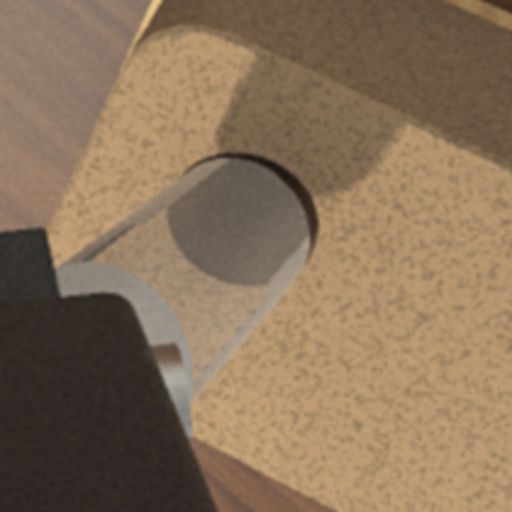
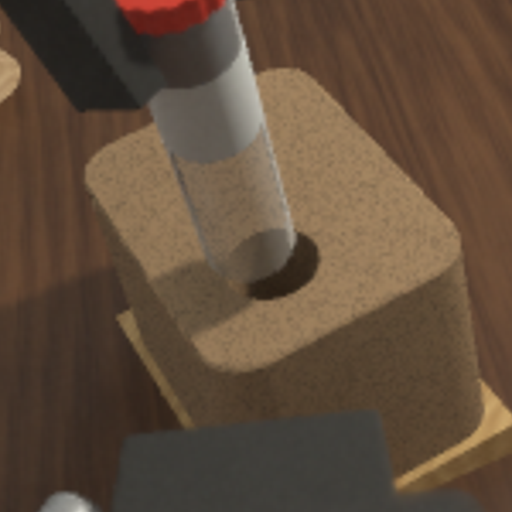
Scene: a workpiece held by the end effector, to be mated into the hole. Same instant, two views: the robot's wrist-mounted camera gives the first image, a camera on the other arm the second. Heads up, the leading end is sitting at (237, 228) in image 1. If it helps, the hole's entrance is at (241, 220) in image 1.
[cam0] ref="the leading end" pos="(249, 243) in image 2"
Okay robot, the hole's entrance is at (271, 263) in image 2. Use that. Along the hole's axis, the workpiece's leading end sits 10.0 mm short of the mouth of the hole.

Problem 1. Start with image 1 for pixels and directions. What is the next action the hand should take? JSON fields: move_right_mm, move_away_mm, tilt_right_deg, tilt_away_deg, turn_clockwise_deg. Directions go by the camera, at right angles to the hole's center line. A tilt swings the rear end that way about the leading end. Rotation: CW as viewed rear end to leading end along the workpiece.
{"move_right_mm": 0.2, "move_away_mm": 4.1, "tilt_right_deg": 12, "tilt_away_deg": 7, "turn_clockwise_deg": 0}
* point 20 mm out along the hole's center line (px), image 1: (222, 290)
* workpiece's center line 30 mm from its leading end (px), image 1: (159, 301)
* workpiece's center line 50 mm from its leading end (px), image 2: (207, 110)
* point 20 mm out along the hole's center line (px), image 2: (254, 199)
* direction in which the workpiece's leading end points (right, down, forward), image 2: [0.15, 0.55, 0.82]
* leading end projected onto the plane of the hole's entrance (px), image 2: (258, 274)
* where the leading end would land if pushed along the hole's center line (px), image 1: (246, 195)
